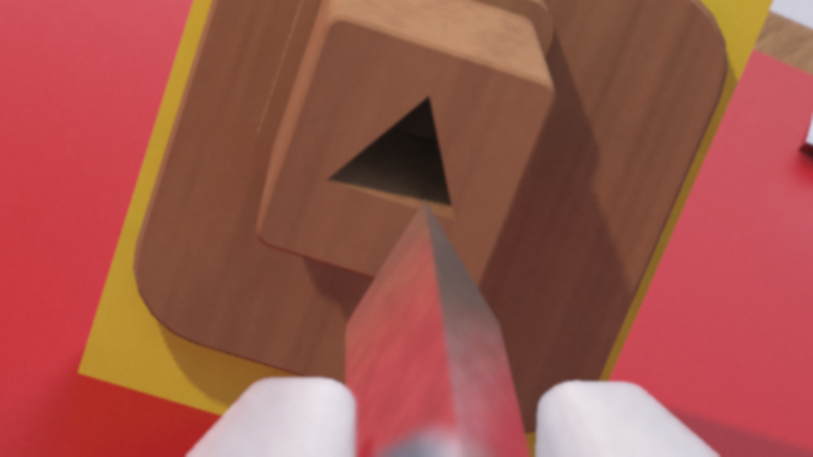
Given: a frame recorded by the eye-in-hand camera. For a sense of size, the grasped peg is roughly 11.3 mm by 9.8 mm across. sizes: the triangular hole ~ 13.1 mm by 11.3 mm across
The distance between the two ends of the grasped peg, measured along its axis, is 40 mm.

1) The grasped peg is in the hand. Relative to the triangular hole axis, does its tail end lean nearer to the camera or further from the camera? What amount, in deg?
nearer, 3°
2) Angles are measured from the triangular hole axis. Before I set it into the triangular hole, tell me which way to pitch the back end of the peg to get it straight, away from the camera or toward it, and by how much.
Away from the camera by 3°
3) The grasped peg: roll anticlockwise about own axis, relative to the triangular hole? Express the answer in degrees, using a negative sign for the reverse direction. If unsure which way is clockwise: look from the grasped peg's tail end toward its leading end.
+18
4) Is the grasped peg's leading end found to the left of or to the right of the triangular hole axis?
right
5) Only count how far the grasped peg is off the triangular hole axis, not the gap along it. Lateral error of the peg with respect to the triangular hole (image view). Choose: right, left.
Right
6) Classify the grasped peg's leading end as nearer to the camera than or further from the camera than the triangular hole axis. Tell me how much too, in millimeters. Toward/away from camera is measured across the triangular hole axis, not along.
nearer, 3.9 mm
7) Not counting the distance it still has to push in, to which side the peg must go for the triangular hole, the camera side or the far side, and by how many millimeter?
To the far side, 3.9 mm.
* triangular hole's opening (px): (403,165)
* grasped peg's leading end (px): (423,283)
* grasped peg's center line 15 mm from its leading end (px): (435,380)
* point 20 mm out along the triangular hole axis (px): (405,259)
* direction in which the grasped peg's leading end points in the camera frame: [-0.02, -0.24, 0.97]
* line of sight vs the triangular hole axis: 22°
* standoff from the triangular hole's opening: 32.1 mm
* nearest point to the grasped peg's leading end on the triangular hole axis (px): (407,331)
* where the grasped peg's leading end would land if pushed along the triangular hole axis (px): (415,126)
